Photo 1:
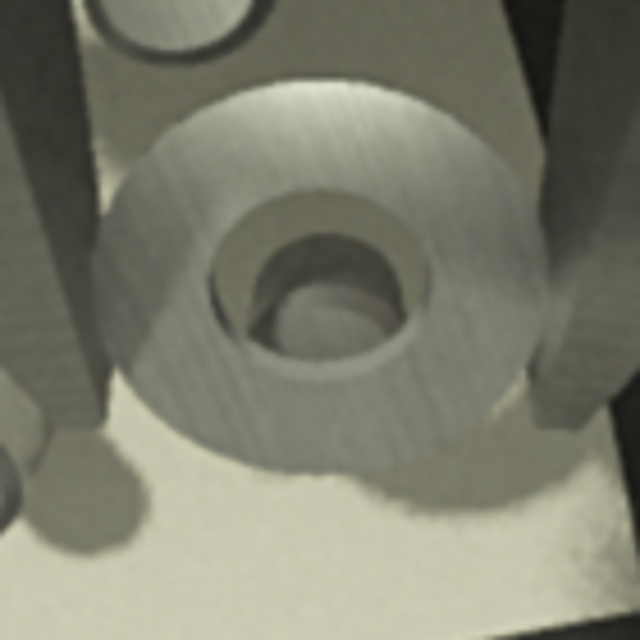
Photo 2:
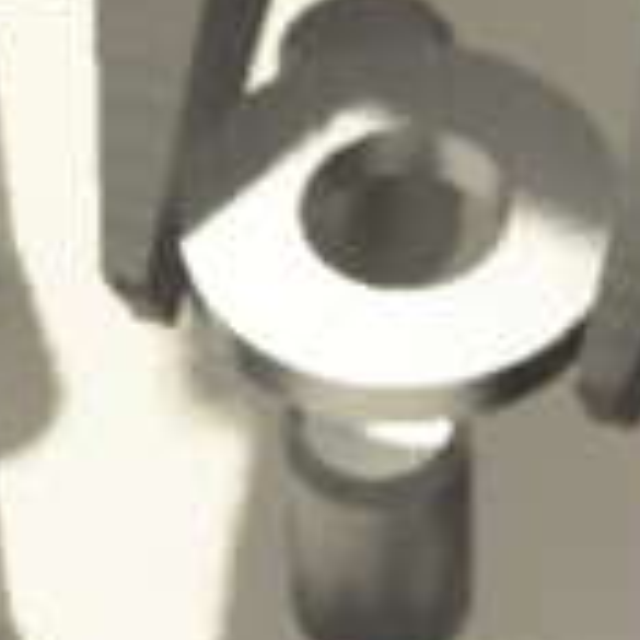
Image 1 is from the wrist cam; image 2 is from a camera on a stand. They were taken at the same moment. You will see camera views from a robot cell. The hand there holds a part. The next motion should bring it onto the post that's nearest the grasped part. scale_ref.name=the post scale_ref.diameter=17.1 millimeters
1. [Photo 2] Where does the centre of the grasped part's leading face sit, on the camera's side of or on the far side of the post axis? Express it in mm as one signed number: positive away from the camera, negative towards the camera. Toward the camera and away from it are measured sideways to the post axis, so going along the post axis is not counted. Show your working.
Photo 2: leading end at (404, 255), post at (375, 418)
Photo 1: leading end at (320, 271), post at (328, 365)
Let g be the gap along the axis, d the offset away from photo 2's camera, and s the offset to the right in photo 2
s ≈ 3.1 mm
In photo 2 it looks 14.2 mm out along the axis: 0.6 g + 0.8 d = 14.2
In photo 1 it looks -9.4 mm out along the axis: 0.32 g - 0.9 d - 0.28 s = -9.4
Solving: g = 7.5 mm, d = 12.1 mm
Answer: 12.1
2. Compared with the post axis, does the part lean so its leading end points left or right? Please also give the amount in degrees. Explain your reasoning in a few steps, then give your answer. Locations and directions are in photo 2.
Leading end at (404, 255)
10 mm back along its center line: (402, 180)
If it were straight, that would be at (402, 183)
The difference has a component of 0.8 px right
At about 11.45 px/mm, that's 0.8 / 11.45 = 0.1 mm
Its rear end leans asin(0.1 / 10) = 1° that way, so its leading end points left
Answer: Left, 1°
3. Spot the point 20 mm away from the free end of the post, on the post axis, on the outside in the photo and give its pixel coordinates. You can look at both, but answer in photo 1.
(329, 434)
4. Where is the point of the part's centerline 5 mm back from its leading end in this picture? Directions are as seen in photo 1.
(319, 283)
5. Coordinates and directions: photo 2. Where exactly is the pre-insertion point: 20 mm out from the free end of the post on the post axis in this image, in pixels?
(369, 277)
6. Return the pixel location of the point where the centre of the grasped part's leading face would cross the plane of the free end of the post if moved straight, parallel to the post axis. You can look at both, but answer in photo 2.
(405, 308)
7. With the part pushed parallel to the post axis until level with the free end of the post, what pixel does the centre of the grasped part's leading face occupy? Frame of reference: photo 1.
(320, 253)
